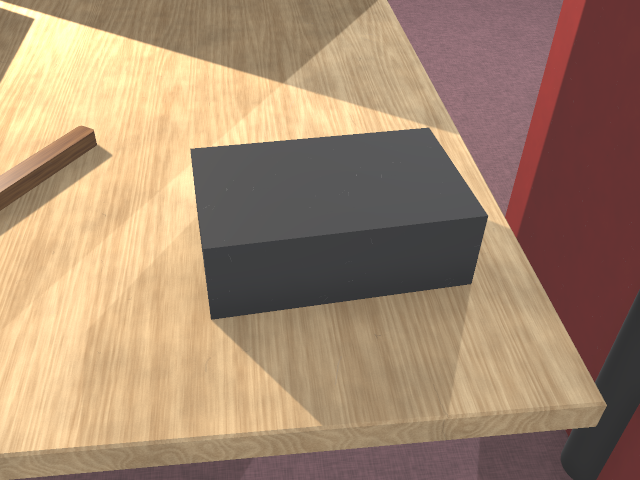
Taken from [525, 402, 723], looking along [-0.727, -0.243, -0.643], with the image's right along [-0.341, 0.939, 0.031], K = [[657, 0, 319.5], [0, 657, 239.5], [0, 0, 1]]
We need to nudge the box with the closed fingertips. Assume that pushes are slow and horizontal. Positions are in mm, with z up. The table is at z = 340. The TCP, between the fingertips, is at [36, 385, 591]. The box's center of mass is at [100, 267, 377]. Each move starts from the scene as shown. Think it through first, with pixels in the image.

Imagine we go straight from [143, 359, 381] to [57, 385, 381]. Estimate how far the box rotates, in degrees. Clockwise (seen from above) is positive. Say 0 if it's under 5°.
Center of mass: [329, 215]
Path: [422, 270] to [474, 215]
Looking along the push, its line passes 100 mm right of the center of mass.
Pushing on the right turns it counterclockwise.
Answer: -18

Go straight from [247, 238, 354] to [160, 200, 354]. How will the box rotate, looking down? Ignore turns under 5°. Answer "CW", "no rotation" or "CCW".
Center of mass: [329, 215]
Path: [223, 345] to [228, 258]
Looking along the push, its line passes 86 mm left of the center of mass.
Pushing on the left turns it clockwise.
Answer: CW

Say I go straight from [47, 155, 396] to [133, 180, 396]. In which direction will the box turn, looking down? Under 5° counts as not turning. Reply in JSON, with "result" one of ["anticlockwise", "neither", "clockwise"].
Center of mass: [329, 215]
Path: [236, 139] to [218, 195]
Looking along the push, its line passes 93 mm right of the center of mass.
Pushing on the right turns it counterclockwise.
Answer: {"result": "anticlockwise"}

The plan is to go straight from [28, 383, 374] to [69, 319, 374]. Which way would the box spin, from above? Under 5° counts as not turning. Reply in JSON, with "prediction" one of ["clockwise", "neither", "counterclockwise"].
Center of mass: [329, 215]
Path: [477, 202] to [396, 211]
Looking along the push, its line passes 2 mm left of the center of mass.
That leaves almost no lever to turn it.
Answer: {"prediction": "neither"}

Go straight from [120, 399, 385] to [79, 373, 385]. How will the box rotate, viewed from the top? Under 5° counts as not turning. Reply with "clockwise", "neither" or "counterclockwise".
Center of mass: [329, 215]
Path: [480, 261] to [457, 223]
Looking along the push, its line passes 101 mm right of the center of mass.
Pushing on the right turns it counterclockwise.
Answer: counterclockwise
